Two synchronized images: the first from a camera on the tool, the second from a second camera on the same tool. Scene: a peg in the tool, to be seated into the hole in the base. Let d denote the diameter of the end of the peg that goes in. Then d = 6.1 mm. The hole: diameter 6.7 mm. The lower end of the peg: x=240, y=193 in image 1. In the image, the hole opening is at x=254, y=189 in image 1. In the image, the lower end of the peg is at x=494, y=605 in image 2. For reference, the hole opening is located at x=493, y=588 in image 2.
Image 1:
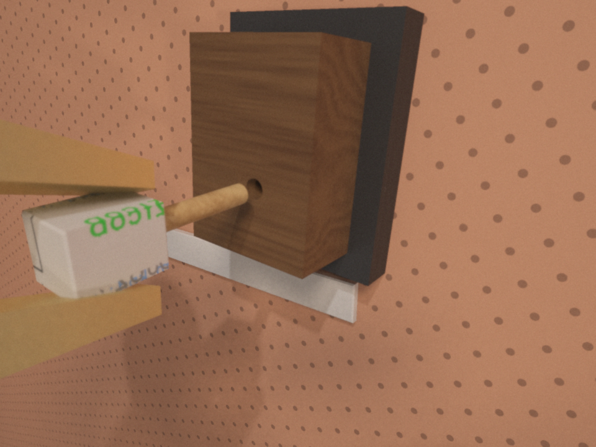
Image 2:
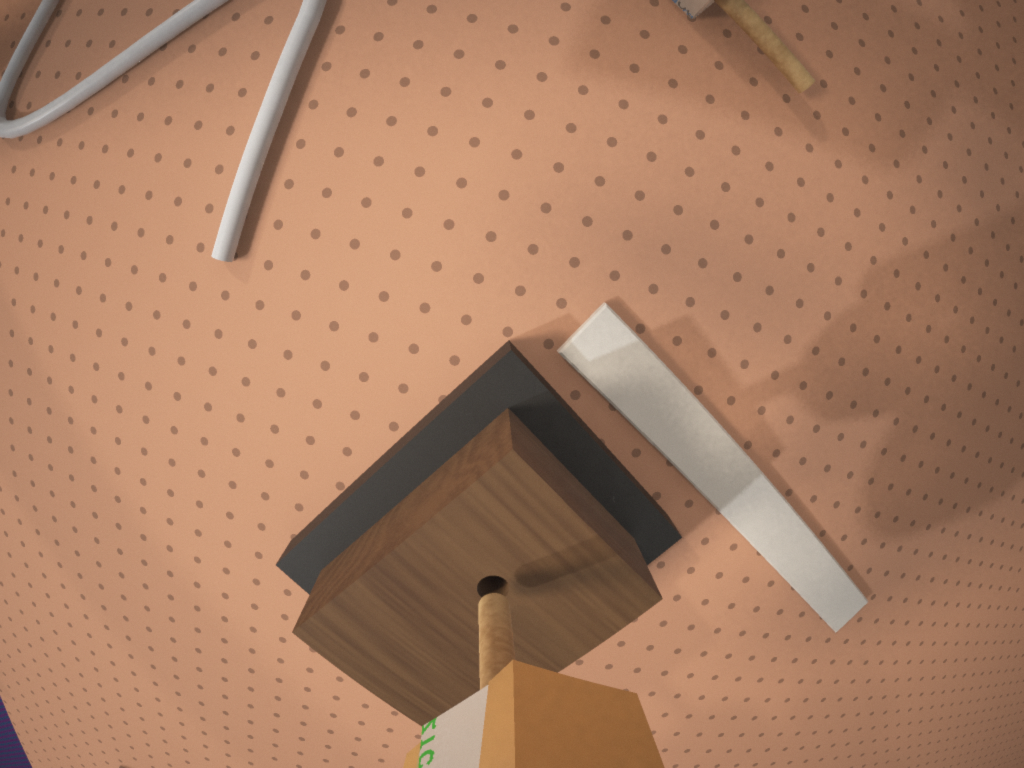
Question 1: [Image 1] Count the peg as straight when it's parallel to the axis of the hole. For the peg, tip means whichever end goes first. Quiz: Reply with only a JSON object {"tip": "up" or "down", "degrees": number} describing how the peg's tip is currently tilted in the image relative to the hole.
{"tip": "up", "degrees": 3}
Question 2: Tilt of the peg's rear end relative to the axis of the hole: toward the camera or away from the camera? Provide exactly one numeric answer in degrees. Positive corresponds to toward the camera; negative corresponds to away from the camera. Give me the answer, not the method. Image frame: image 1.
0
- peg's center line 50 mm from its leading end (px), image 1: x=71, y=251
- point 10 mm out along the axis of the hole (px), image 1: x=230, y=195
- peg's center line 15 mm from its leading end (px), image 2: x=497, y=653
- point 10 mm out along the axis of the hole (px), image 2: x=493, y=618
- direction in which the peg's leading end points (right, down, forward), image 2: [-0.06, -0.19, 0.98]
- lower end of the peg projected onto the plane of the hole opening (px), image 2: x=493, y=587
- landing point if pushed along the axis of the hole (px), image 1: x=254, y=189
